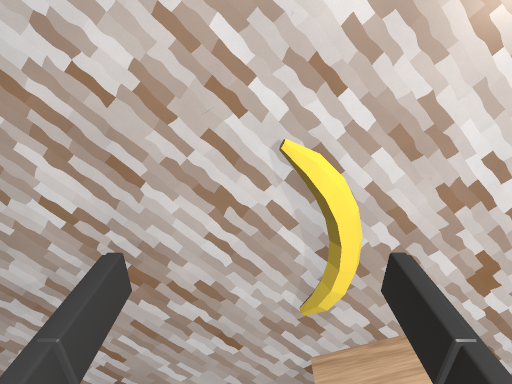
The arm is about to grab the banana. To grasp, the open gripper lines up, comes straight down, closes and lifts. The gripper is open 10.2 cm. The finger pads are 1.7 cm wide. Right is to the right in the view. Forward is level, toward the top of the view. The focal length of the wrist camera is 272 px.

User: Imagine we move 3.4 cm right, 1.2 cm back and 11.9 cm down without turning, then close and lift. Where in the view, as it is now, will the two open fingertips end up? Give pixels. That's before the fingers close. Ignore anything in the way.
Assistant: (235, 185) and (360, 185)

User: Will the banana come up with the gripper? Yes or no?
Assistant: Yes
